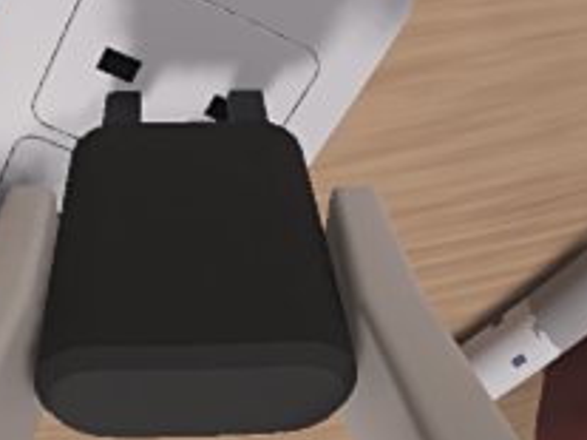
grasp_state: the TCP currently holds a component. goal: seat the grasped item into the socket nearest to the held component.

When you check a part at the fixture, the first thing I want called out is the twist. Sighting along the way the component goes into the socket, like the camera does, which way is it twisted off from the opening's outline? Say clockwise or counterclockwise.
counterclockwise
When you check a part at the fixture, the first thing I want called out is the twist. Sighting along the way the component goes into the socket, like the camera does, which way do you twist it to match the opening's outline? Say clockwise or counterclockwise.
clockwise
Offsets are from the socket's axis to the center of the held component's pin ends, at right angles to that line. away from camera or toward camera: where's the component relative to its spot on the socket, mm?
away from camera, 1.3 mm
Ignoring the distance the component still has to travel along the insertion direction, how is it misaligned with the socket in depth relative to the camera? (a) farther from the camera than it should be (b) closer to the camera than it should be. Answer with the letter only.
a
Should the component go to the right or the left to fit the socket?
It should go to the left.
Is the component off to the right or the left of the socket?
It's off to the right.
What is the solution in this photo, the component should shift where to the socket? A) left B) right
A
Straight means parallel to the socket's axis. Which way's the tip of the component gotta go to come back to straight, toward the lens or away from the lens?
Away
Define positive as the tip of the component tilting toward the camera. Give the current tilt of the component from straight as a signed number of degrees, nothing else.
2.6
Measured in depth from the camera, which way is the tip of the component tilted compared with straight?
Toward the camera
